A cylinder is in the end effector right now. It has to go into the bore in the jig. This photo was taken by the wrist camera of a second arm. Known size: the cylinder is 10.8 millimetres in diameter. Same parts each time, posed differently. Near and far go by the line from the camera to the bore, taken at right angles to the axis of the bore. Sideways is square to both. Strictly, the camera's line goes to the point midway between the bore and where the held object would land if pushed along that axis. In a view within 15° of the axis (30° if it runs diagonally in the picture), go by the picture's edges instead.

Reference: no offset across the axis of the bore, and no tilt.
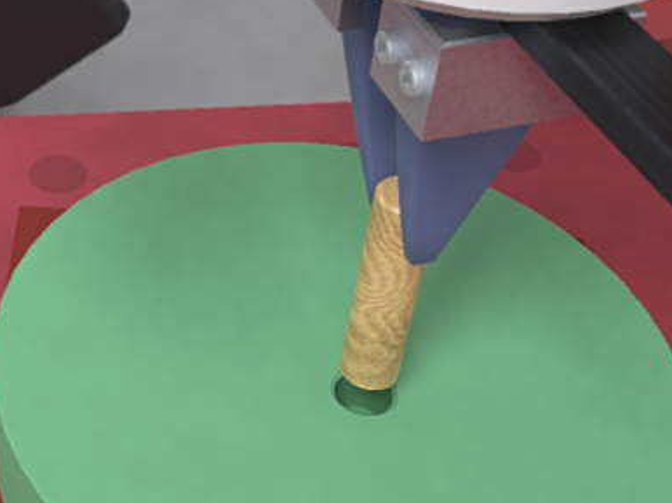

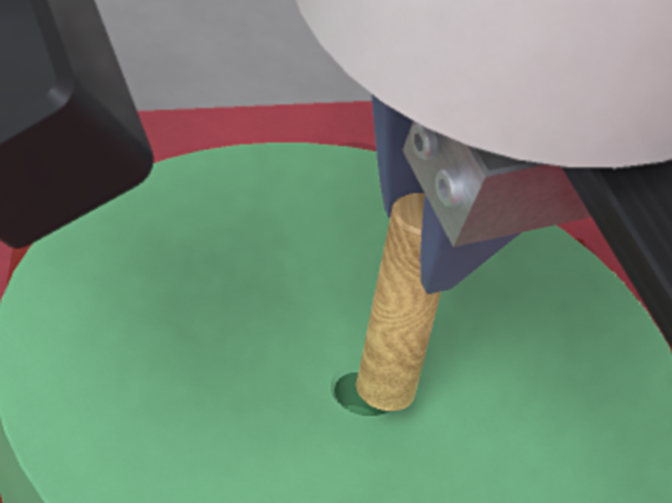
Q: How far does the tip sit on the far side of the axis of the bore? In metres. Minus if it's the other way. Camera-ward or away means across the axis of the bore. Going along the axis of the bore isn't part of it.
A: -0.0053

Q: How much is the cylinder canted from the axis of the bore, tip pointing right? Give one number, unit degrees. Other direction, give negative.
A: +0.3
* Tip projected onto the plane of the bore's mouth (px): (379, 415)

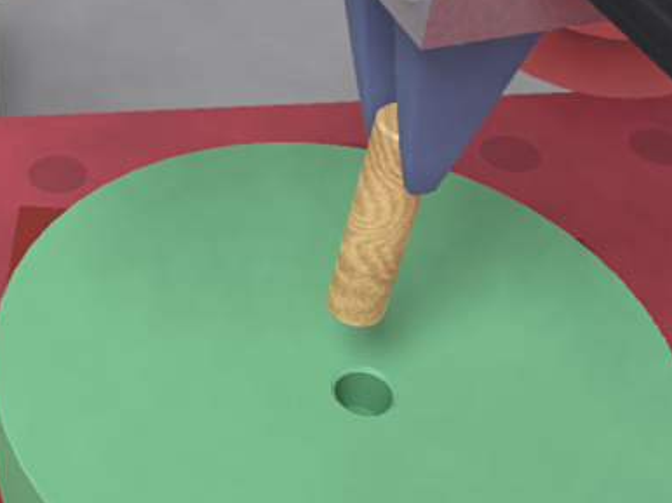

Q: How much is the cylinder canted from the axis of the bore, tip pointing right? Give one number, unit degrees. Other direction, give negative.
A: -3.4
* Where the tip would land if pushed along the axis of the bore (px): (338, 385)

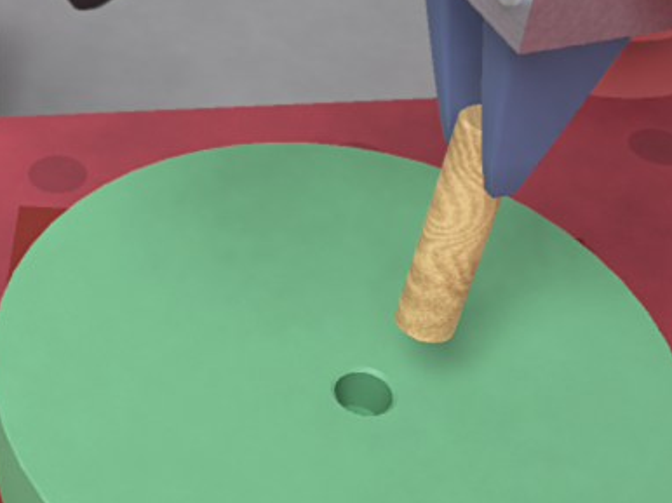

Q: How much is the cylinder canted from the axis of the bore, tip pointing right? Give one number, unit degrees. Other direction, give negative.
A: -3.5
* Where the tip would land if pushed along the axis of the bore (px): (405, 398)

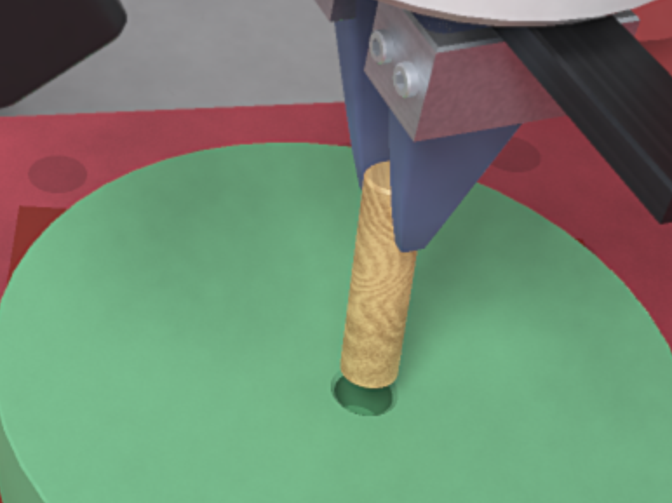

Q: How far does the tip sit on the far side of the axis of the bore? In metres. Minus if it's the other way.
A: +0.0001

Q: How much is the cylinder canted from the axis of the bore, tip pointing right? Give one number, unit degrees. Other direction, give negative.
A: +3.2
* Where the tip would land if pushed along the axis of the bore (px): (364, 390)

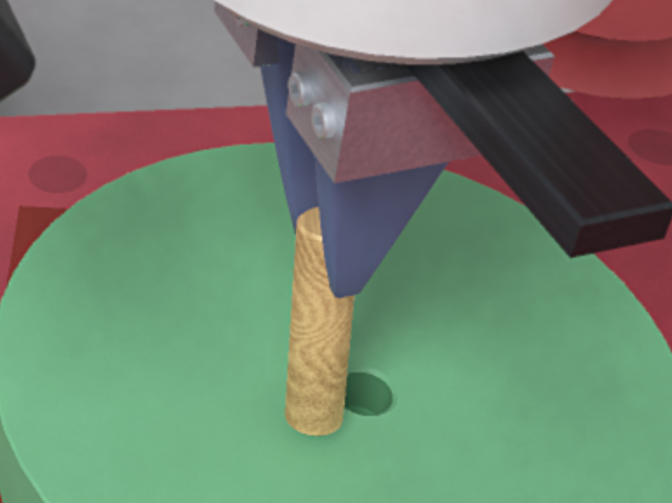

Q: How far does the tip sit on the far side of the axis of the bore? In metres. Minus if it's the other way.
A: -0.0108

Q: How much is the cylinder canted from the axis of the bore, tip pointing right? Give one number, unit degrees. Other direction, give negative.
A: +4.8
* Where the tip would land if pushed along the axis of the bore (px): (312, 421)

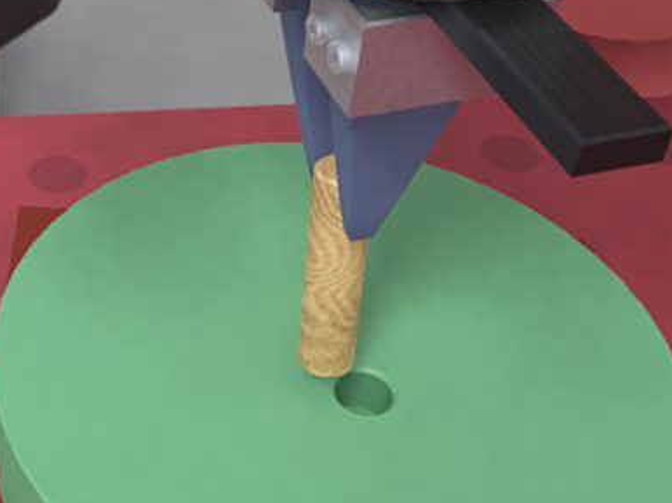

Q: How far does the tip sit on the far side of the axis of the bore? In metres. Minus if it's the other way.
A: +0.0024

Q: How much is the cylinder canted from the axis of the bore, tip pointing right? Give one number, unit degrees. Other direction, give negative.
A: +3.9
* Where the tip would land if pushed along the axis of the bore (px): (323, 371)

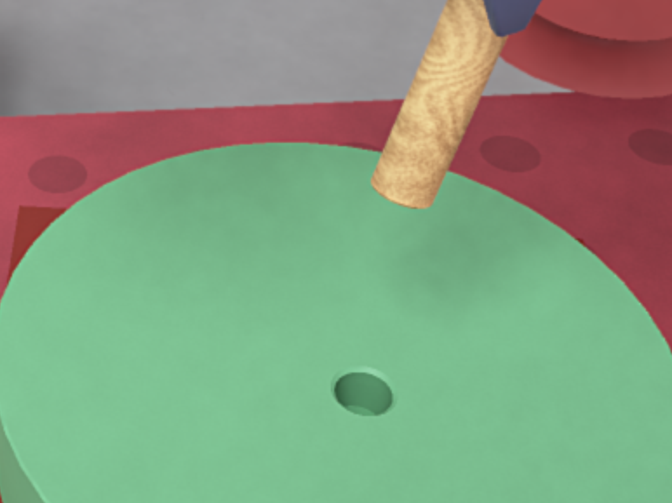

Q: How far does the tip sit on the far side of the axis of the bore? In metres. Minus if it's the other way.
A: -0.0021

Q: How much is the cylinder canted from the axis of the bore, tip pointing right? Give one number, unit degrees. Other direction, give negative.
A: -10.2
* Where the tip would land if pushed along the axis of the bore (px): (356, 396)
